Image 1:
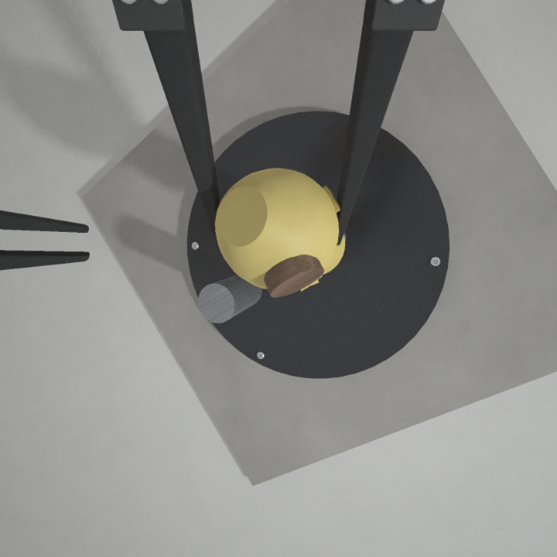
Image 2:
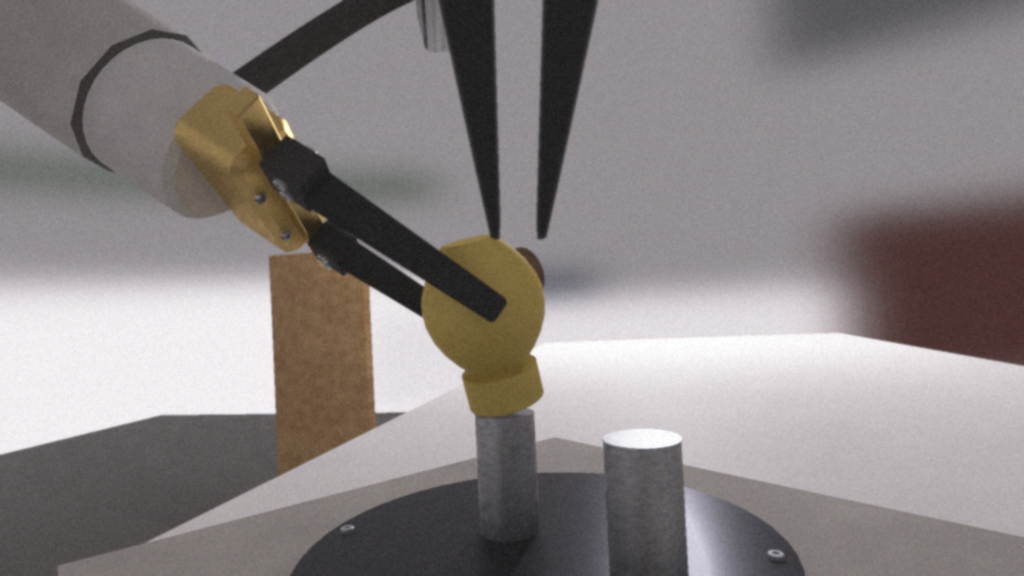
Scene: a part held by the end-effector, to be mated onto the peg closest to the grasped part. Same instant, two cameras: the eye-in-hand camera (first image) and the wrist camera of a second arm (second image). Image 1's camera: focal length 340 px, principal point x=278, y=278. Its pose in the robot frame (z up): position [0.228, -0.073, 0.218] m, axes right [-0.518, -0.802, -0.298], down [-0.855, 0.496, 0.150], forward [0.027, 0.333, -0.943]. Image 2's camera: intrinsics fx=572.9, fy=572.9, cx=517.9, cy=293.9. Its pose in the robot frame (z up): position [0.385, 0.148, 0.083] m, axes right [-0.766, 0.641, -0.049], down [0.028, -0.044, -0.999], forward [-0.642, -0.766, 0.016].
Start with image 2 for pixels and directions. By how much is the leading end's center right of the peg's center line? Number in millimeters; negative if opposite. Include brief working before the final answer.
Leading end at x=506, y=399, peg at x=504, y=412
Gap along the axis ≈ 4.9 mm
Pushed straight on, it lands at x=507, y=411
Its miss has a component of 3.1 px right
Scale that way ≈ 2.44 px/mm
Offset = 3.1 / 2.44 = 1.3 mm
Answer: 1.3
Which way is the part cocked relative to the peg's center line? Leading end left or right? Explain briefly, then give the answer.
Leading end at x=506, y=399
50 mm back along its center line: x=478, y=283
If it were straight, that would be at x=501, y=278
The difference has a component of 22.5 px left
At about 2.48 px/mm, that's 22.5 / 2.48 = 9.1 mm
Its back end leans asin(9.1 / 50) = 10° that way, so its leading end points right
Answer: Right
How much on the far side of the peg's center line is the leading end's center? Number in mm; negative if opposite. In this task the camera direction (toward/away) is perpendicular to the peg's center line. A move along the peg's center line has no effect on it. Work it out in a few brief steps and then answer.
Leading end at x=506, y=399, peg at x=504, y=412
Gap along the axis ≈ 4.9 mm
Pushed straight on, it lands at x=507, y=411
Its miss has a component of 1.3 px farther from the camera
Scale that way ≈ 0.46 px/mm
Offset = 1.3 / 0.46 = 2.8 mm
Answer: 2.8
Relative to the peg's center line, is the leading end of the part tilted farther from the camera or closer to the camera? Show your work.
If it were straight, the part would be seen about 81° from end-on
It's seen about 68° from end-on
Its back end leans 81 - 68 = 13° closer to the camera, so its leading end points farther from the camera
Answer: Farther
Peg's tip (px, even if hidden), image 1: x=312, y=242
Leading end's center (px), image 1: x=315, y=245
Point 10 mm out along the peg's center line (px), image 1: x=308, y=242
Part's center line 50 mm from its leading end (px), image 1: x=266, y=226
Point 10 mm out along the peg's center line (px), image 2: x=503, y=388
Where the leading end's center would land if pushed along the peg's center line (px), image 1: x=317, y=244
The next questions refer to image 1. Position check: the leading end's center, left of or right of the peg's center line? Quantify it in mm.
Right, 2.6 mm
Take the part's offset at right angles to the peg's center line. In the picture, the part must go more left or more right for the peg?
More left
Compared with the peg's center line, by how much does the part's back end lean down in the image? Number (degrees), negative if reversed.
-12
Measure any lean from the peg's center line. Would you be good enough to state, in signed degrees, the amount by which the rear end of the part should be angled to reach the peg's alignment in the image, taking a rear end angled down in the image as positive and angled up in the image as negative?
+12°
